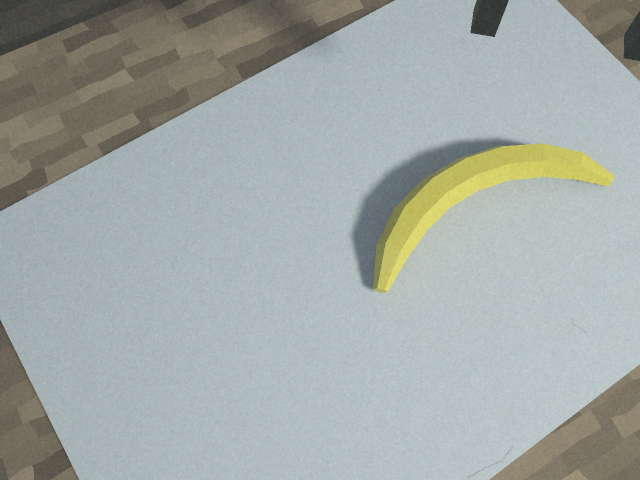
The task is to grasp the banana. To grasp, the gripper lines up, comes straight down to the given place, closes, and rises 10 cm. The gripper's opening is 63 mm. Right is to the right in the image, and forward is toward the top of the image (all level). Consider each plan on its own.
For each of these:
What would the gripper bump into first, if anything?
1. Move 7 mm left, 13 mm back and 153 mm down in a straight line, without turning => The banana
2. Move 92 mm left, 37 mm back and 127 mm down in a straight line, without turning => The banana
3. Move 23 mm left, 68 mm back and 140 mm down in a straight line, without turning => The banana
